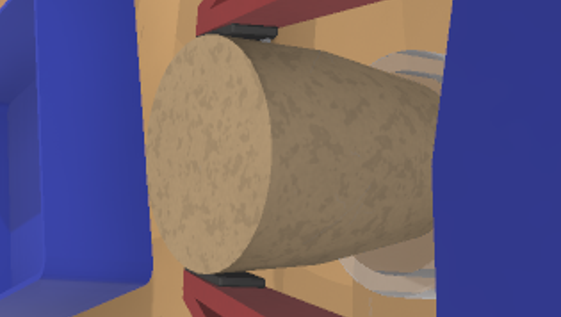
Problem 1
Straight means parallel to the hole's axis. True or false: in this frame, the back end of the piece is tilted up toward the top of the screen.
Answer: False
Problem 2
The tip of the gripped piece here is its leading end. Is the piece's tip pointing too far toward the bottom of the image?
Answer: No
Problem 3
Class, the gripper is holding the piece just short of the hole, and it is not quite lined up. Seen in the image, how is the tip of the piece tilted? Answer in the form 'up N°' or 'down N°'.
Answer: up 4°
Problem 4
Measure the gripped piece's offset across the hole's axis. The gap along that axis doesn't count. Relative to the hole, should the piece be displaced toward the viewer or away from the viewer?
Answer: Away from the viewer
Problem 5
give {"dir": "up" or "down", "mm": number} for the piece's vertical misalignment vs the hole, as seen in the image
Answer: {"dir": "up", "mm": 2.0}
